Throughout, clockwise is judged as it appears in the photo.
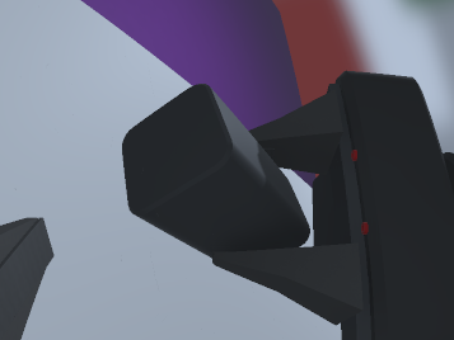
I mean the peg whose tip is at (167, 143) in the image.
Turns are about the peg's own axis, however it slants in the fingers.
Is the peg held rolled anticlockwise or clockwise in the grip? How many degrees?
anticlockwise, 19°
